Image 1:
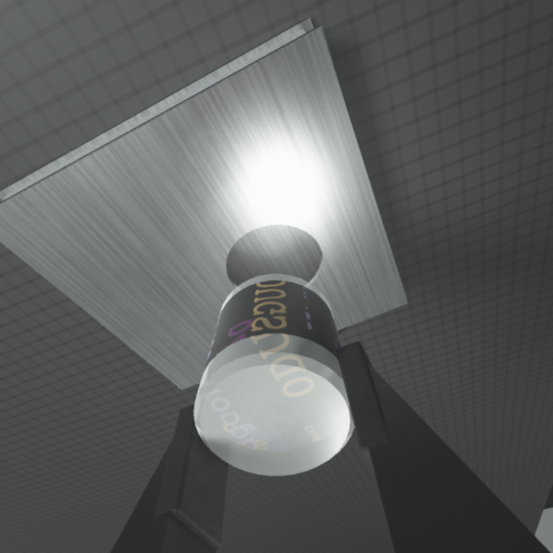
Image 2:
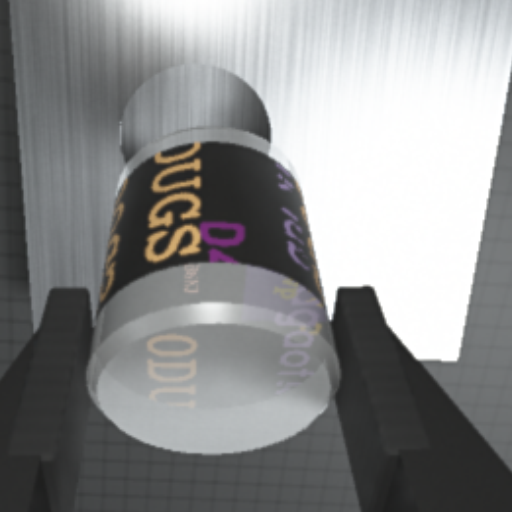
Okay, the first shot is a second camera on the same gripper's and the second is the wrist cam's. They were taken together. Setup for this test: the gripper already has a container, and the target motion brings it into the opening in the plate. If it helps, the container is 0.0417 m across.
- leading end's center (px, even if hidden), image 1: (276, 322)
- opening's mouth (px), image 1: (274, 265)
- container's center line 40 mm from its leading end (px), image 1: (275, 400)
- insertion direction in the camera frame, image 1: [-0.12, -0.65, 0.75]
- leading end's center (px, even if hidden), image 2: (209, 195)
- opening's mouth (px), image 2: (195, 138)
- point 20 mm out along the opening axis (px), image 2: (196, 164)
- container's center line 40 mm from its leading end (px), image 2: (212, 350)
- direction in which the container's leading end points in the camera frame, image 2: [-0.01, -0.58, 0.81]
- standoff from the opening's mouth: 34.2 mm
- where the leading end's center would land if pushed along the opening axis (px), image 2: (205, 145)
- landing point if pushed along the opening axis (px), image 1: (267, 264)
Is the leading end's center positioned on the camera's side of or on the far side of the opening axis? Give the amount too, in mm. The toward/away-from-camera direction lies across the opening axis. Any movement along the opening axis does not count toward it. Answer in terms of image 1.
camera's side, 1.0 mm
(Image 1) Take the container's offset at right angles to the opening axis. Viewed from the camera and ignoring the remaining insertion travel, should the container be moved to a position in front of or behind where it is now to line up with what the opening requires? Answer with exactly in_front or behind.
behind
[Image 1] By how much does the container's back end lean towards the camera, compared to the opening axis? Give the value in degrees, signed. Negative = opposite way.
+17
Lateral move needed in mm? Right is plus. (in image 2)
-2.7 mm
